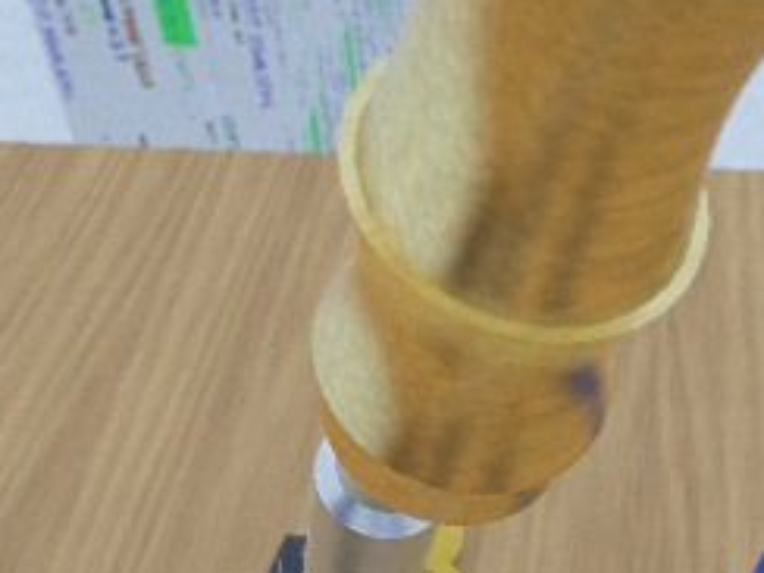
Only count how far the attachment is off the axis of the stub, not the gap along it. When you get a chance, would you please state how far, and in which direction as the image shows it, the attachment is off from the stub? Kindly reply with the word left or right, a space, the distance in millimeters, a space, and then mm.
right 4 mm
